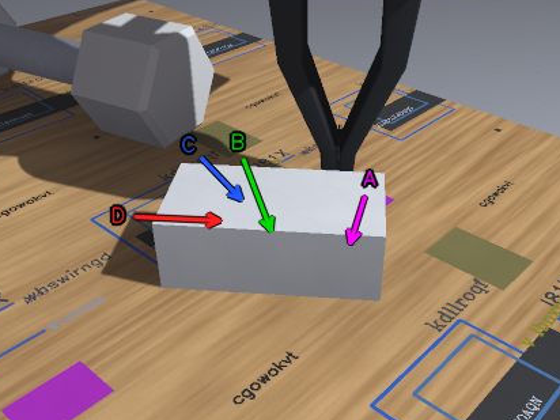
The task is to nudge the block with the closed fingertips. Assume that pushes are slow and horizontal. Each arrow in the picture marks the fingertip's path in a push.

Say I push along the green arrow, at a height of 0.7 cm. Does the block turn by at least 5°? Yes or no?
No
